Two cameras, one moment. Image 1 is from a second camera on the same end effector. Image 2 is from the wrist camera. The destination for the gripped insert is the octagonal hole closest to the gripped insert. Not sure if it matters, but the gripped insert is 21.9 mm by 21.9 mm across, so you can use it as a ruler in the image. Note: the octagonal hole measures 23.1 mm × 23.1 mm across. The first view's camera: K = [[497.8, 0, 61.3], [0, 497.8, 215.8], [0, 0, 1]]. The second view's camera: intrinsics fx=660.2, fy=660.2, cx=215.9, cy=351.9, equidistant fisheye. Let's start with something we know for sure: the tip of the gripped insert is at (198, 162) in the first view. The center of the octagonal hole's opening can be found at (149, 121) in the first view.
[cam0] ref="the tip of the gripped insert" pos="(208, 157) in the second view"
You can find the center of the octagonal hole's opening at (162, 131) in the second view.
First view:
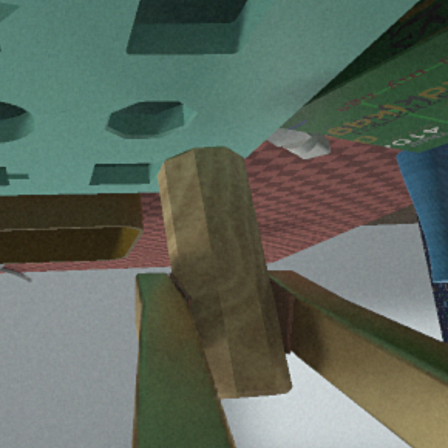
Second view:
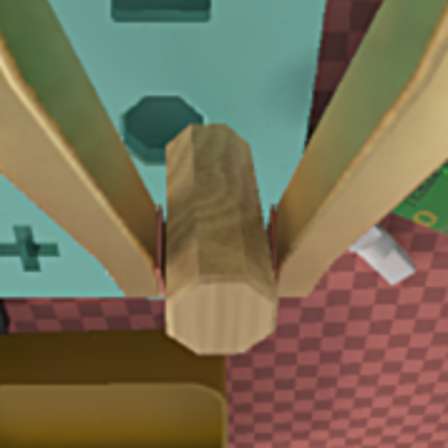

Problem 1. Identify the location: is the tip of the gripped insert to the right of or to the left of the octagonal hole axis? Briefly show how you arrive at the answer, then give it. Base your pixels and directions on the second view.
Tip at (208, 157), octagonal hole at (162, 131)
Gap along the axis ≈ 12.9 mm
Pushed straight in, it lands at (208, 130)
Its miss has a component of 45.2 px to the right
Scale that way ≈ 3.55 px/mm
Offset = 45.2 / 3.55 = 12.7 mm
Final answer: right
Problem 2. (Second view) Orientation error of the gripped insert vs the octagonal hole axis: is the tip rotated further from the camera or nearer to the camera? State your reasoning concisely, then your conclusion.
Tip at (208, 157)
50 mm back along its center line: (218, 281)
If it were straight, that would be at (208, 296)
The difference has a component of 15.0 px nearer to the camera
At about 3.18 px/mm, that's 15.0 / 3.18 = 4.7 mm
Its rear end leans asin(4.7 / 50) = 5° that way, so its tip points further from the camera
Final answer: further
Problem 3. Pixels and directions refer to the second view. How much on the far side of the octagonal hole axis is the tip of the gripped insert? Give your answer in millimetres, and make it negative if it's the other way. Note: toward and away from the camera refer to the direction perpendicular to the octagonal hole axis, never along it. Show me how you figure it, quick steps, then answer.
The second view: tip at (208, 157), octagonal hole at (162, 131)
The first view: tip at (198, 162), octagonal hole at (149, 121)
Let g be the gap along the axis, d the offset away from the second view's camera, and s the offset to the right in the second view
s ≈ 12.7 mm
In the second view it looks 5.9 mm out along the axis: 0.56 g + 0.83 d - 0.05 s = 5.9
In the first view it looks 12.8 mm out along the axis: 0.91 g + 0.39 d + 0.11 s = 12.8
Solving: g = 12.9 mm, d = -0.8 mm
Final answer: -0.8
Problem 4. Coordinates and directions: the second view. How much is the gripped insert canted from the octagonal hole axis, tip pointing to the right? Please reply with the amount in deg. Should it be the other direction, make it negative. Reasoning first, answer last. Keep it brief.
Tip at (208, 157)
50 mm back along its center line: (218, 281)
If it were straight, that would be at (208, 296)
The difference has a component of 8.8 px to the right
At about 4.72 px/mm, that's 8.8 / 4.72 = 1.9 mm
Its rear end leans asin(1.9 / 50) = 2° that way, so its tip points to the left
Final answer: -2
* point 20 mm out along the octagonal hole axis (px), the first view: (154, 188)
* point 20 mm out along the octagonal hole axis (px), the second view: (158, 174)
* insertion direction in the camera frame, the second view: [-0.01, -0.80, 0.60]
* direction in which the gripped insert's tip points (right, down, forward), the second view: [-0.05, -0.74, 0.67]
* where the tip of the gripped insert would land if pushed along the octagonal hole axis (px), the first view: (194, 120)
